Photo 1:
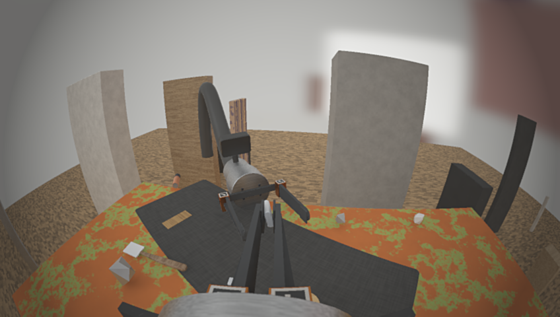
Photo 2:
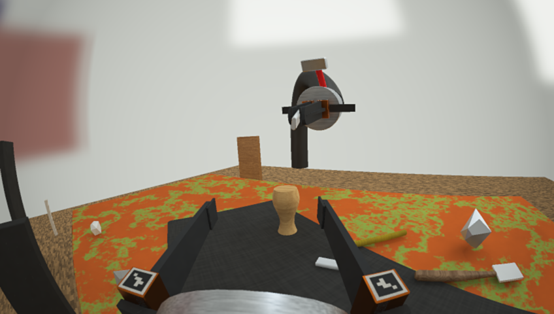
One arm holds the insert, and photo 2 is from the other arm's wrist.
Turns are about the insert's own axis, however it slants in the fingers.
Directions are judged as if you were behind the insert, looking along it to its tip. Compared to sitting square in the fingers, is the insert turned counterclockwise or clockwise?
Counterclockwise
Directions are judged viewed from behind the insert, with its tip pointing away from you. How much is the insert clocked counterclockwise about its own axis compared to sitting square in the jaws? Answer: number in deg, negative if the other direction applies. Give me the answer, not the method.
12.9
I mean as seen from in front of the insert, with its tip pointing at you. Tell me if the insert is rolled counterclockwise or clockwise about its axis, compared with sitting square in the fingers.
Clockwise
